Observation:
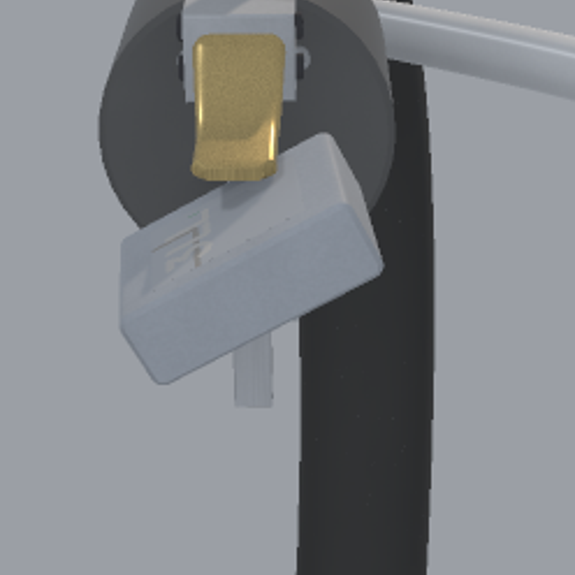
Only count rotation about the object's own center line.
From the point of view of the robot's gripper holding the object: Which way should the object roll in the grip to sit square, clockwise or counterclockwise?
Counterclockwise
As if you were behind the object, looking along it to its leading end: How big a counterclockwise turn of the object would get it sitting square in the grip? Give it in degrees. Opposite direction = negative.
27
